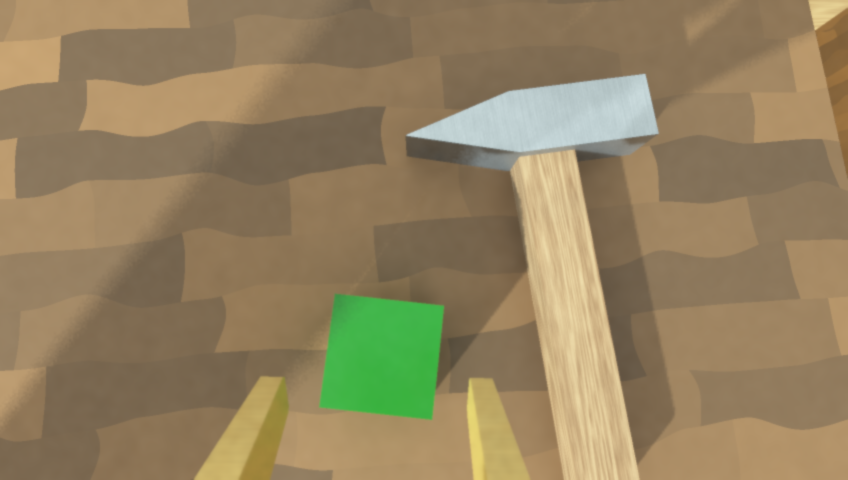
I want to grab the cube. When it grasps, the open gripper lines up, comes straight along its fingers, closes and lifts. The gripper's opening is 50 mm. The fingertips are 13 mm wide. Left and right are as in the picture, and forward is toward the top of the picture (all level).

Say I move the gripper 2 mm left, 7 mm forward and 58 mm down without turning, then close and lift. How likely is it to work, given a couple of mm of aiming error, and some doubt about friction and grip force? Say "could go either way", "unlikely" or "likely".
likely
